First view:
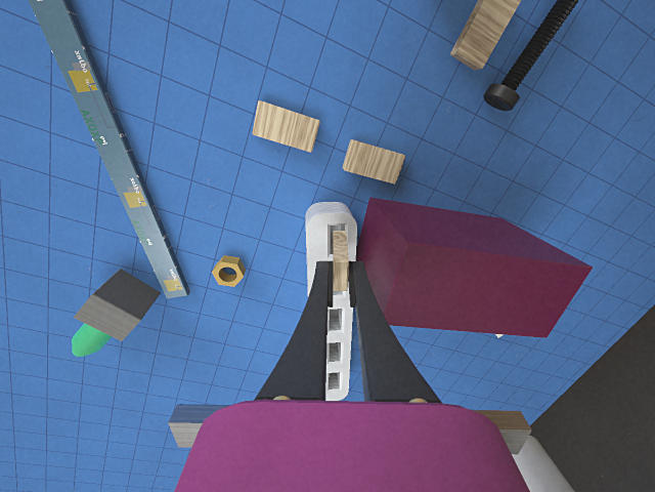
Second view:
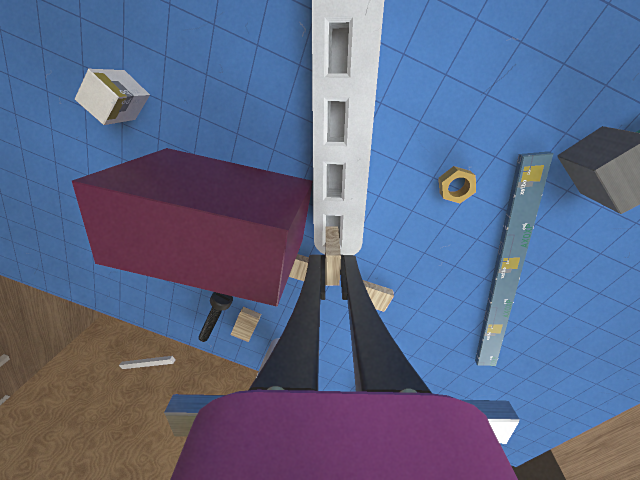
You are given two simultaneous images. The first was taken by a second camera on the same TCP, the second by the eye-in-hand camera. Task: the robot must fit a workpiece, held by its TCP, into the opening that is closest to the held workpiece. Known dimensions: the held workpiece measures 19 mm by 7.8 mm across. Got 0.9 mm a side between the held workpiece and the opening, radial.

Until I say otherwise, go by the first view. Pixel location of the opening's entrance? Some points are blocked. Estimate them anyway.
(337, 241)

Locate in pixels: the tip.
(339, 243)

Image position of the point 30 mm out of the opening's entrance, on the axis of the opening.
(344, 263)

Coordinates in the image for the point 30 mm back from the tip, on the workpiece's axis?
(340, 269)

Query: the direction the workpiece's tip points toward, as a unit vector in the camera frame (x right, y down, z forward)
[0.02, -0.47, 0.88]

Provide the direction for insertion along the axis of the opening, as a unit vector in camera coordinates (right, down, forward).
[-0.10, -0.43, 0.90]

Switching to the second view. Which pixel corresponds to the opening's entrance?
(332, 231)

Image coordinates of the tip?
(331, 239)

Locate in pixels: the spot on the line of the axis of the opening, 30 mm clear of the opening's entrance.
(327, 255)

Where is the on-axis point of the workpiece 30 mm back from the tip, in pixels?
(332, 264)

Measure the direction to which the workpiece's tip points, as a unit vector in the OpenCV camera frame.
[0.02, -0.47, 0.88]

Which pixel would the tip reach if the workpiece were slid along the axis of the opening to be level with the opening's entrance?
(332, 233)

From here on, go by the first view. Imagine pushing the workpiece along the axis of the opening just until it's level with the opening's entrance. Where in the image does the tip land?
(337, 238)

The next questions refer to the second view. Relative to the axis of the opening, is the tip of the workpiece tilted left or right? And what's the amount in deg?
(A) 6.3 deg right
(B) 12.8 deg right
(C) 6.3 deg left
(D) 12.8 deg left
C

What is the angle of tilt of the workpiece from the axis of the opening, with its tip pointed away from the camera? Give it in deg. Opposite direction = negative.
2.9

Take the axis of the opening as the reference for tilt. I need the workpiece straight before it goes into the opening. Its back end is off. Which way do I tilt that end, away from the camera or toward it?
Away from the camera.

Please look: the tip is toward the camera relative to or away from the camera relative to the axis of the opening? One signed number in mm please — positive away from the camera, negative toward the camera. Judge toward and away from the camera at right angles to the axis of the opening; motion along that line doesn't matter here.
1.9

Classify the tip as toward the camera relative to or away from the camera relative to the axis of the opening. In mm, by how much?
away, 1.9 mm

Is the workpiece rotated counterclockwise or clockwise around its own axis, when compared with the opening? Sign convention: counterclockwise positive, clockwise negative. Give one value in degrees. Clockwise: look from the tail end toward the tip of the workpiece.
0.0
